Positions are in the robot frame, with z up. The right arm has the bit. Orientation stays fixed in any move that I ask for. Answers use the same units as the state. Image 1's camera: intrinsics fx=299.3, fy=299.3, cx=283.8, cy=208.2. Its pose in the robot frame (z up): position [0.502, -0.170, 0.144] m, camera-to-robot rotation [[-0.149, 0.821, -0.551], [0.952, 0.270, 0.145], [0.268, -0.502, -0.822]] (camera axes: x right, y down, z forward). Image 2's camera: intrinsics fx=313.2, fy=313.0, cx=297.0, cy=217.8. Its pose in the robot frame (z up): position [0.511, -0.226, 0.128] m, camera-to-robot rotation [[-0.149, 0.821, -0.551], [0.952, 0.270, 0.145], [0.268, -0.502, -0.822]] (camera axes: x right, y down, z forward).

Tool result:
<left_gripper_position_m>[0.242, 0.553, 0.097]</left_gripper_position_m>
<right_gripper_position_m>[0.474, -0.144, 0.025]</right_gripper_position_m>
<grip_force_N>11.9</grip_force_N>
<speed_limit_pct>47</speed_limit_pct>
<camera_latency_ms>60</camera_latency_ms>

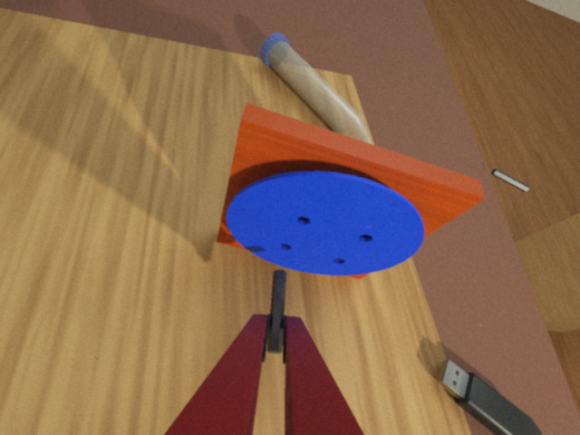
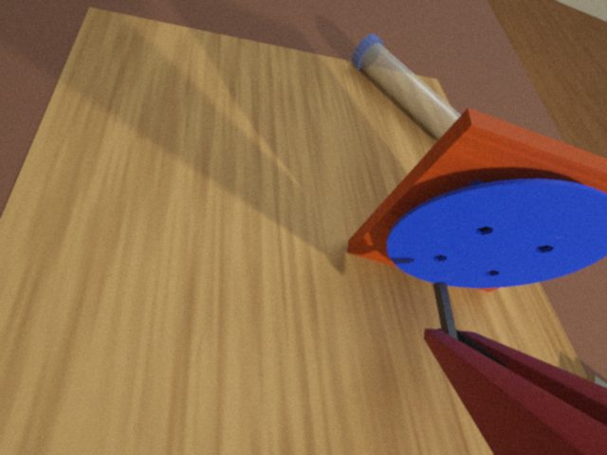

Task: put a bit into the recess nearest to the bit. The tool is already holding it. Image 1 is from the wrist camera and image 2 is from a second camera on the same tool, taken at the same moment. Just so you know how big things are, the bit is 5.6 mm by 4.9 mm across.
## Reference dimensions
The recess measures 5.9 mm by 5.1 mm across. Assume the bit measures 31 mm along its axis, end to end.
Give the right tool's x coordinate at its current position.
0.474
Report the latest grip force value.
11.9 N
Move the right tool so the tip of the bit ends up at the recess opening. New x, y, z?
[0.463, -0.144, 0.027]
